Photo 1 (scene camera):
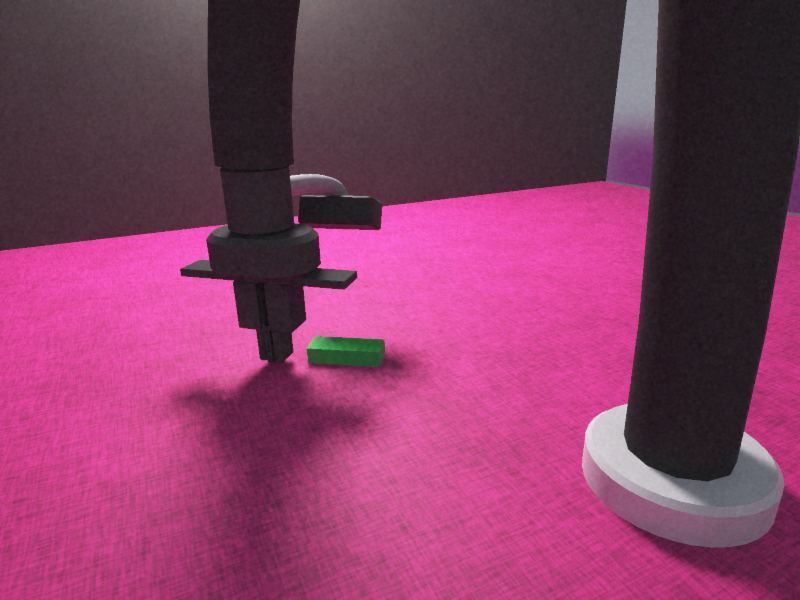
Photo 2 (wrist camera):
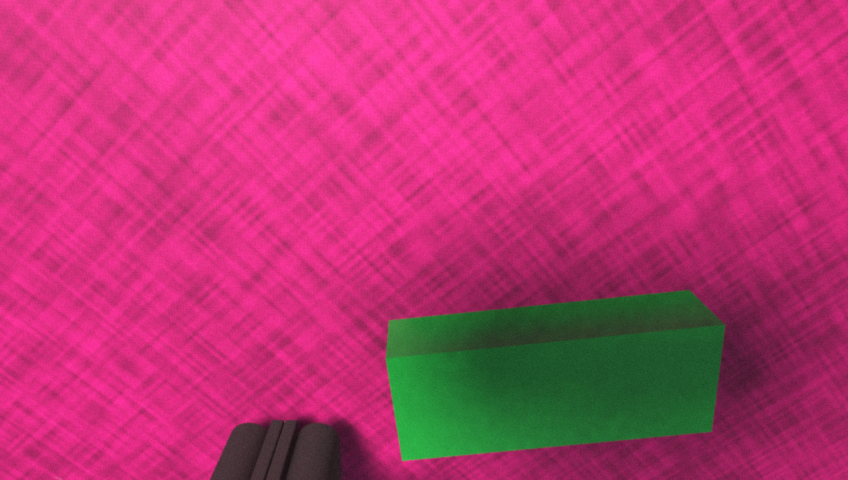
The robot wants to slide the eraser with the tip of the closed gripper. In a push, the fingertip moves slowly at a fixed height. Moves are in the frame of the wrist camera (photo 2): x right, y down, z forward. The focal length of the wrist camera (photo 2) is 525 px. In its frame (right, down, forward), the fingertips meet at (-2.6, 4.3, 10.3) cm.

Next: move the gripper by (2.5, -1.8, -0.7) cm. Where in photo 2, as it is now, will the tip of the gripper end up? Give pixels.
(417, 375)

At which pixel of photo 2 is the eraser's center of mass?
(546, 374)

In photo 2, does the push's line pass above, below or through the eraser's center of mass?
Above it

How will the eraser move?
It slides, and turns clockwise by about 15° (seen from above).
